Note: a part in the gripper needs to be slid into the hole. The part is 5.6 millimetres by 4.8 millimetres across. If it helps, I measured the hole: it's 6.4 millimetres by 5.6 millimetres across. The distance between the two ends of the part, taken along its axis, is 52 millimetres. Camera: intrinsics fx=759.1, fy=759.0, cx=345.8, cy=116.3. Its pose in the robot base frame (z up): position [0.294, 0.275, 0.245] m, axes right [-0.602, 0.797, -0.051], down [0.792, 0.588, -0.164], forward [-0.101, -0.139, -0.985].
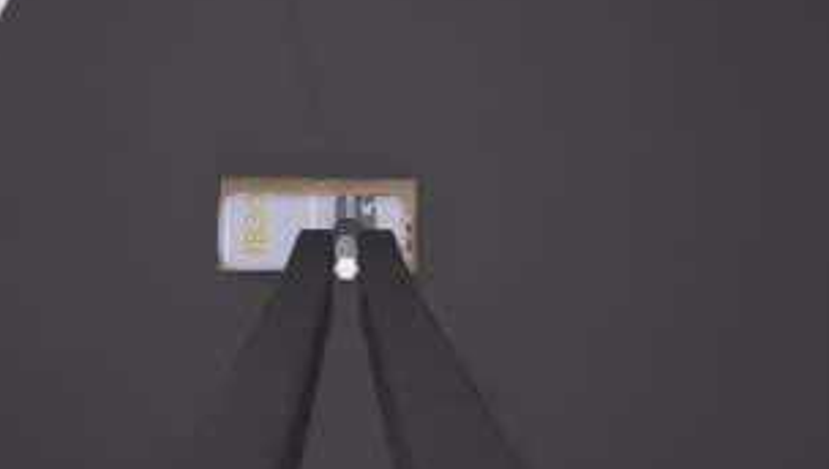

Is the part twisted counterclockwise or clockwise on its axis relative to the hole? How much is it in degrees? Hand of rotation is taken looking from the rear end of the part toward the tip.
Unclear from this view: somewhere between 5 degrees counterclockwise and 39 degrees counterclockwise. I'd look again from closer, or from another side.

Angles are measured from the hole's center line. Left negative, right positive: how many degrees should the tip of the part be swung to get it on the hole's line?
3°

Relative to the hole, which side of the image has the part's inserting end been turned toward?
Left

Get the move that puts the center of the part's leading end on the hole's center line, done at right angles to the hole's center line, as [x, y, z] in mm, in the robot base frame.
[0.1, 0.0, 0.0]

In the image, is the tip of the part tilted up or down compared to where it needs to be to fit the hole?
down

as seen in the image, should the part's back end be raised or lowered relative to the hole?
it should be lowered.

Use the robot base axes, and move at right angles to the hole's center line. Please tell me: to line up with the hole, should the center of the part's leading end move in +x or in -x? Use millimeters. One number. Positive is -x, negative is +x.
-0.1

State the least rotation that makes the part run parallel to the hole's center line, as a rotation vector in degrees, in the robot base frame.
[1, 4, 0]
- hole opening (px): [347, 239]
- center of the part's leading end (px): [346, 243]
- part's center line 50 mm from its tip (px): [346, 267]
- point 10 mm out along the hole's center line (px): [346, 244]
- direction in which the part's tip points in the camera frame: [0.00, 0.06, 1.00]

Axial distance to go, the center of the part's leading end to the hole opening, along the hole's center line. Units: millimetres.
Unclear from nearly end-on: about 1 to 25 mm. A side view would help.
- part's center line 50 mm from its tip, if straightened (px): [334, 277]
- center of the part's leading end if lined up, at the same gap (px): [346, 243]
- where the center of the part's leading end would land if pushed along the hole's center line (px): [347, 239]
